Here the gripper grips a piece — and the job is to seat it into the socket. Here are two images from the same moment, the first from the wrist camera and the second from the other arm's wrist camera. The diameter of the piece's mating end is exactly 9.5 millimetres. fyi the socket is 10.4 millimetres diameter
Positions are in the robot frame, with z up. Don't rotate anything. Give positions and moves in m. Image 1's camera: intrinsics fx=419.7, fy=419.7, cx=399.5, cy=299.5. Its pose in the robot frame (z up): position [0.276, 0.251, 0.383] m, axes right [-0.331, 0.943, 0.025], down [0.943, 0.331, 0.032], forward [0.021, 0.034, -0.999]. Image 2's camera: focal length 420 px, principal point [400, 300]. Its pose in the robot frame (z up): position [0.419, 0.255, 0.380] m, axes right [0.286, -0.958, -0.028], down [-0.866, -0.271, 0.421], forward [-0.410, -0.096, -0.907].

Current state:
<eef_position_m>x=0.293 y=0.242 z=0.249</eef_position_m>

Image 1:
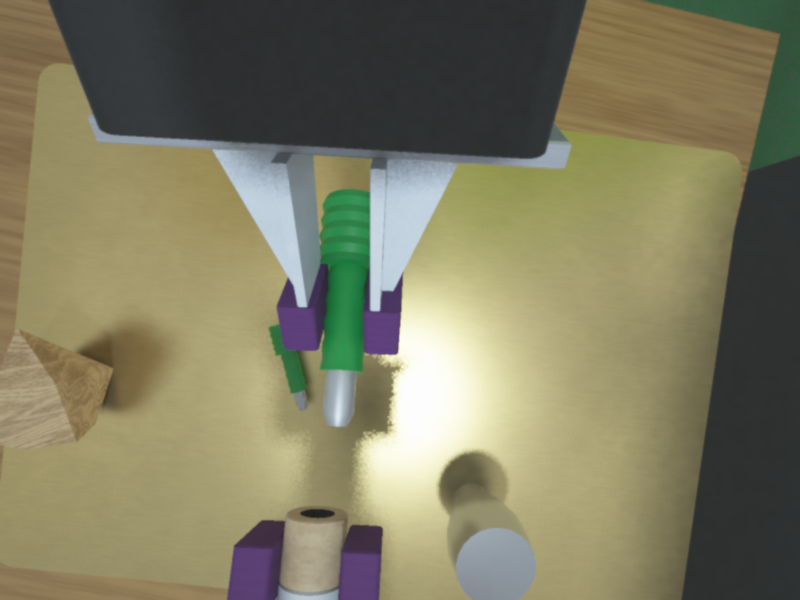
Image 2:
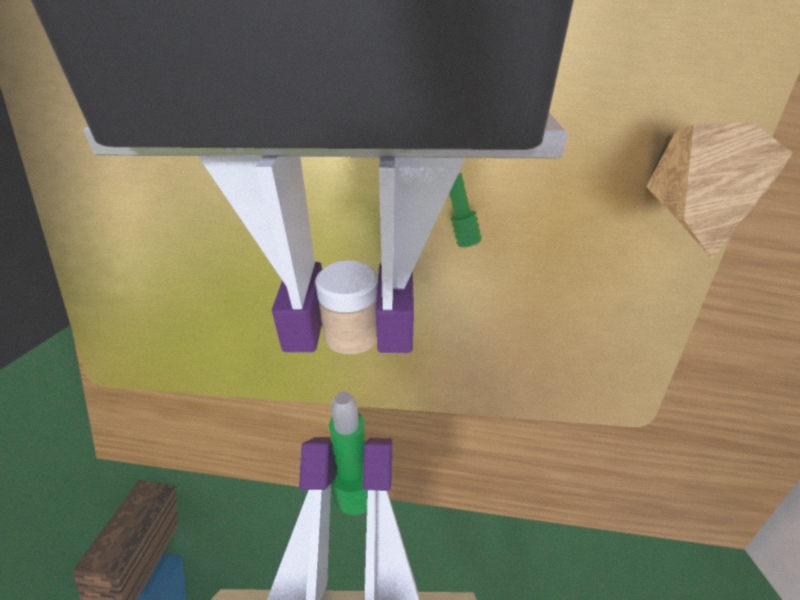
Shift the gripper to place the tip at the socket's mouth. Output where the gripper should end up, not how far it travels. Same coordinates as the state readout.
x=0.320 y=0.245 z=0.250
